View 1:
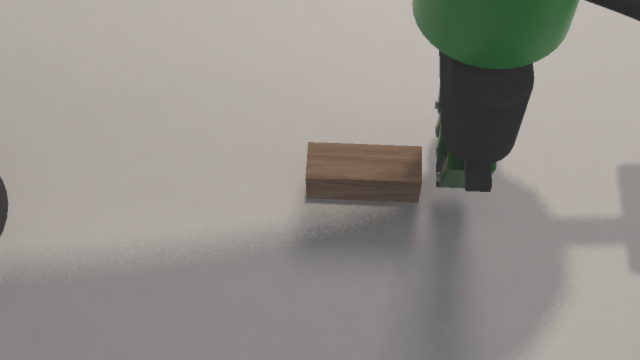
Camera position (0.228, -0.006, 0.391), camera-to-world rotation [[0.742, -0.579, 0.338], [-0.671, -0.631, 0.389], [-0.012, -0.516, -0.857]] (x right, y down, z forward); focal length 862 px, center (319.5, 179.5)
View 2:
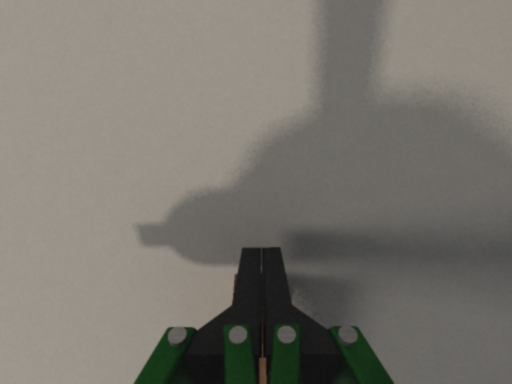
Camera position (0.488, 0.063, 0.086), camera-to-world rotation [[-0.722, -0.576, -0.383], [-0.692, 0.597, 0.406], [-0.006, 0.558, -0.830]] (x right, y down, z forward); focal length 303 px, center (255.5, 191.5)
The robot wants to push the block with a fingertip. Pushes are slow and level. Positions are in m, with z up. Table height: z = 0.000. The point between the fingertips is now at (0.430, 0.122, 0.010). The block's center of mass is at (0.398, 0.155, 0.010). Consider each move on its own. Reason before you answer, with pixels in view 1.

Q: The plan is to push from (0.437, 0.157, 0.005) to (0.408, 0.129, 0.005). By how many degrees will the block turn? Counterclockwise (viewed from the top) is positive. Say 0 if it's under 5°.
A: Center of mass: (363, 172)
Path: (411, 133) to (411, 197)
Looking along the push, its line passes 0.025 m left of the center of mass.
Pushing on the left turns it clockwise.
Answer: -48

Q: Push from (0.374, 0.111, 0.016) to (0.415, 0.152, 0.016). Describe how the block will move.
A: Center of mass: (363, 172)
Path: (390, 252) to (391, 151)
Looking along the push, its line passes 0.014 m right of the center of mass.
Pushing on the right turns it counterclockwise.
Answer: It slides, and turns counterclockwise by about 45° (seen from above).

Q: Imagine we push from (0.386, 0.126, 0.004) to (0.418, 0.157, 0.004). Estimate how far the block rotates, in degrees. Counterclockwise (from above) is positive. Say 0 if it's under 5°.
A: Center of mass: (363, 172)
Path: (385, 227) to (386, 153)
Looking along the push, its line passes 0.012 m right of the center of mass.
Pushing on the right turns it counterclockwise.
Answer: 58

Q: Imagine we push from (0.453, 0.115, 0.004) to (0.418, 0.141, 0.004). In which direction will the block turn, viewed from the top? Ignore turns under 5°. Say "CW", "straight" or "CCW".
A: Center of mass: (363, 172)
Path: (490, 165) to (408, 173)
The line of the push goes through the center of mass.
That leaves almost no lever to turn it.
Answer: straight

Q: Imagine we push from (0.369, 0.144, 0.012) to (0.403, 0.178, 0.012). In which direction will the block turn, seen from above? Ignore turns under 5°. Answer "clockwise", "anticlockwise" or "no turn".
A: Center of mass: (363, 172)
Path: (335, 218) to (339, 137)
Looking along the push, its line passes 0.013 m left of the center of mass.
Pushing on the left turns it clockwise.
Answer: clockwise

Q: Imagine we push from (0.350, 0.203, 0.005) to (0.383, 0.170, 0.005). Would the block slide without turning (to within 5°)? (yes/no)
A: Center of mass: (363, 172)
Path: (233, 172) to (321, 176)
The line of the push goes through the center of mass.
That leaves almost no lever to turn it.
Answer: yes
